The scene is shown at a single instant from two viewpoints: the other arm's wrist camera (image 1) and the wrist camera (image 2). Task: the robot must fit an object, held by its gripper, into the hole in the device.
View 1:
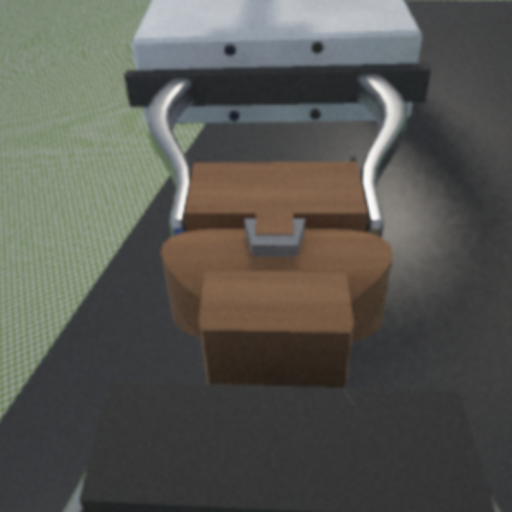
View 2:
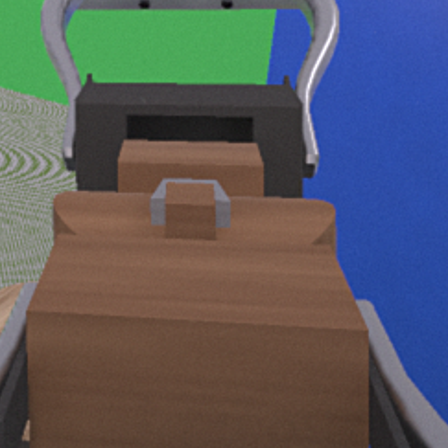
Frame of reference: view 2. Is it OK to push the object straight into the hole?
Yes. It's lined up and straight, so push it straight in.
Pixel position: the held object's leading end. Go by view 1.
(276, 374)
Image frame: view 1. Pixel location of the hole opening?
(276, 444)
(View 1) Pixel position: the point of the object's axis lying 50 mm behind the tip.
(274, 218)
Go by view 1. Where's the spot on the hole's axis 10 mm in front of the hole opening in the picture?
(276, 396)
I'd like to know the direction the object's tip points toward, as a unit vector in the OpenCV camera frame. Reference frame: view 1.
[-0.07, 0.57, -0.82]
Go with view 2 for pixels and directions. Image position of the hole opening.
(189, 177)
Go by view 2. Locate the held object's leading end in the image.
(190, 203)
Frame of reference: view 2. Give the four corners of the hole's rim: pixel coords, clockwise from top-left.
(125, 114), (253, 116), (254, 241), (128, 236)
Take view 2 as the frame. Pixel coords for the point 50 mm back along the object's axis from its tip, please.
(192, 344)
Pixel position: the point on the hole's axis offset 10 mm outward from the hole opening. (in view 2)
(190, 194)
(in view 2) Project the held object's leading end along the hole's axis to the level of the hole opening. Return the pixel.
(189, 177)
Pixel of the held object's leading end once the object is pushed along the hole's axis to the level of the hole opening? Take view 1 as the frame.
(276, 444)
